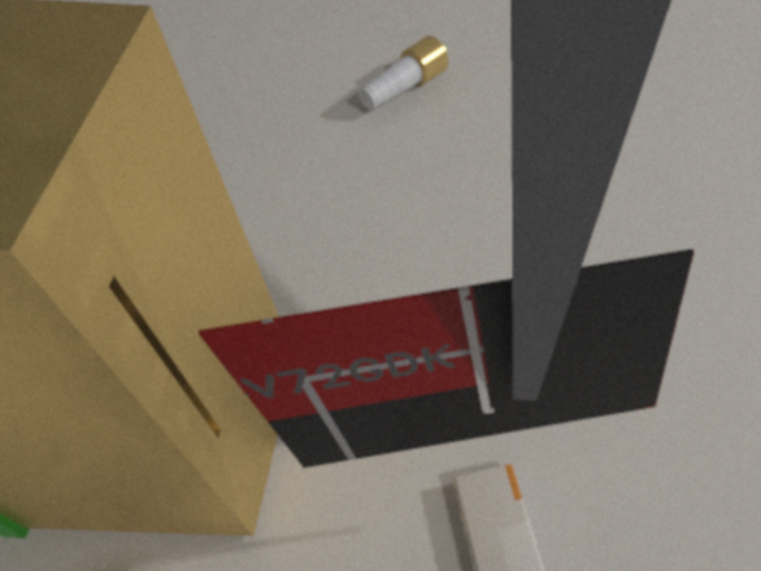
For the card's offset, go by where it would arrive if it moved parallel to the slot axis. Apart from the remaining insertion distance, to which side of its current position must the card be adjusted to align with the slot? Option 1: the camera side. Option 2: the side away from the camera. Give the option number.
2
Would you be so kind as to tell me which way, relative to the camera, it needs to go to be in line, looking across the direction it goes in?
Away from the camera
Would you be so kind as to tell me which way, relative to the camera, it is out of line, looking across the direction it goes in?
Toward the camera
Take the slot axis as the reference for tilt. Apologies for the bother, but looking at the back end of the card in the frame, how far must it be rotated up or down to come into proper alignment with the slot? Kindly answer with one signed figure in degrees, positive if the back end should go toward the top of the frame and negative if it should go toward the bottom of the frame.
-12°
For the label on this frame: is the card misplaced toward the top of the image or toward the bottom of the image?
Bottom
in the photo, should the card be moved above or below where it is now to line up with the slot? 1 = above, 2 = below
1
